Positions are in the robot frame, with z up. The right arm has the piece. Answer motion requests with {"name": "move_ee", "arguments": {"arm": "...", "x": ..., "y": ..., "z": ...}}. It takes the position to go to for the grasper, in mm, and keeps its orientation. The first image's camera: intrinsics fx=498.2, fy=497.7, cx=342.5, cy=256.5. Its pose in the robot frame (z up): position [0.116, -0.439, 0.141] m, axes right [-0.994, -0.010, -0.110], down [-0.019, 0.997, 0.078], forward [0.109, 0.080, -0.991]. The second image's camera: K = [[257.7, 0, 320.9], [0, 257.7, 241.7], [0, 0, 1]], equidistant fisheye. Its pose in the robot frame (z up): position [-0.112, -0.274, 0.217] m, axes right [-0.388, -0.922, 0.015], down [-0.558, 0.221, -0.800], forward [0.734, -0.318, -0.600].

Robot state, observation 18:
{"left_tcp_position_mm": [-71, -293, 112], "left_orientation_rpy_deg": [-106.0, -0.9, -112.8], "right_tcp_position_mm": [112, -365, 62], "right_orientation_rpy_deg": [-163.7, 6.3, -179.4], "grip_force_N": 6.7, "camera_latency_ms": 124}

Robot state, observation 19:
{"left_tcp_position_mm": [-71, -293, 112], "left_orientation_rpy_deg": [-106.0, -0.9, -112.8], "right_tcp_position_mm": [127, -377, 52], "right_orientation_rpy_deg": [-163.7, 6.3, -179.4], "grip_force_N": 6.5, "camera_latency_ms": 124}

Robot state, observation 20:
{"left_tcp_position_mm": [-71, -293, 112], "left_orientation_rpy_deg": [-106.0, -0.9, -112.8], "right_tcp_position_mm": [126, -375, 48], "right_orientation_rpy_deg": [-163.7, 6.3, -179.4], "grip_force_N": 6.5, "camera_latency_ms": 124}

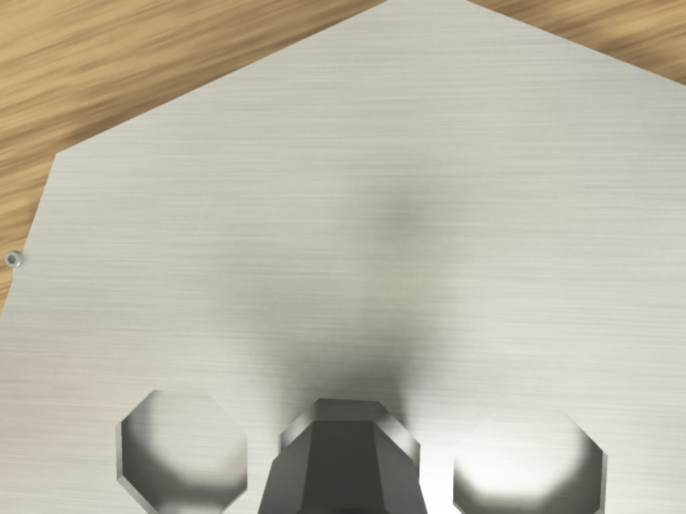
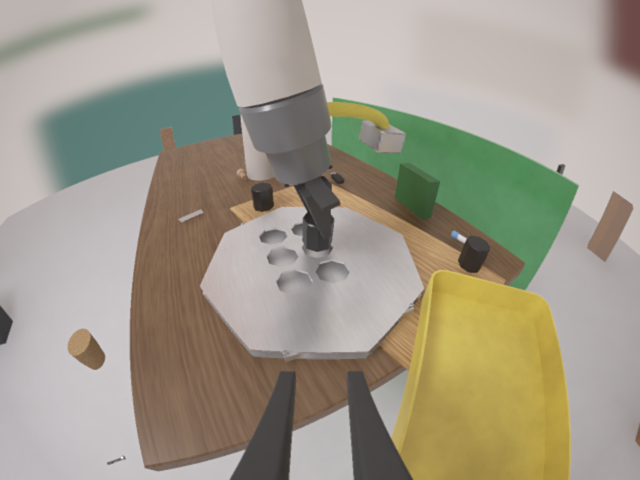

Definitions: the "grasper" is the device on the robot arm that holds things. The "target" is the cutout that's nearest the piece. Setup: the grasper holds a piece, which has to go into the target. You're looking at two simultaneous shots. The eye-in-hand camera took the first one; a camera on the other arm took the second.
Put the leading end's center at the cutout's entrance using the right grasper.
{"name": "move_ee", "arguments": {"arm": "right", "x": 126, "y": -375, "z": 40}}
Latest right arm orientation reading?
[-163.7, 6.3, -179.4]
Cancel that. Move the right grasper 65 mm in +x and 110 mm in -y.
{"name": "move_ee", "arguments": {"arm": "right", "x": 191, "y": -485, "z": 48}}
